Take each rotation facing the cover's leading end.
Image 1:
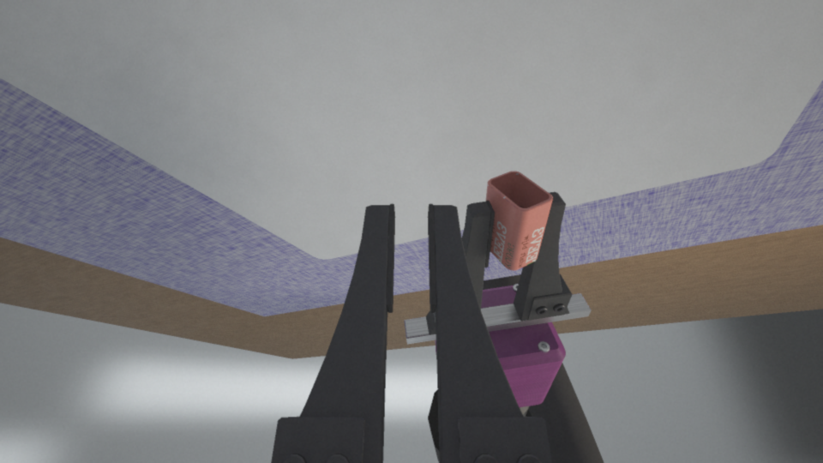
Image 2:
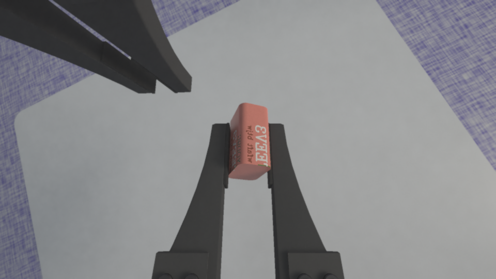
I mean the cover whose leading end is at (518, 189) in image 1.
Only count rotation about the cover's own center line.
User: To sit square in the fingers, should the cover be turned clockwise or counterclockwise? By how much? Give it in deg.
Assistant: Clockwise, 19.8°

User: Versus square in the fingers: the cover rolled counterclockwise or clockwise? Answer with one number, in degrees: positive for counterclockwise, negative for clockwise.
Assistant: 19.8
